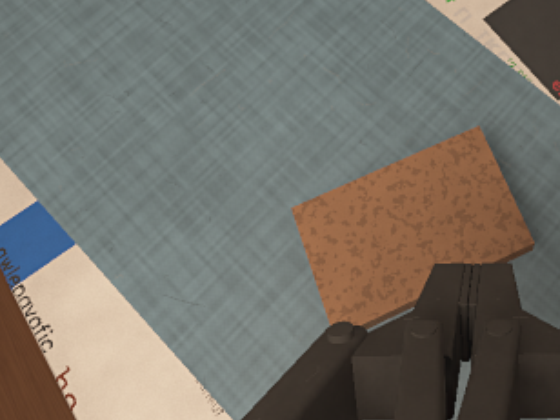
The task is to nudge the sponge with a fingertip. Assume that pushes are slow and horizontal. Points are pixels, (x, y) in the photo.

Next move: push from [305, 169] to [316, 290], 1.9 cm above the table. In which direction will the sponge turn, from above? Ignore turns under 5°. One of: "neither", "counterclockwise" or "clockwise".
counterclockwise
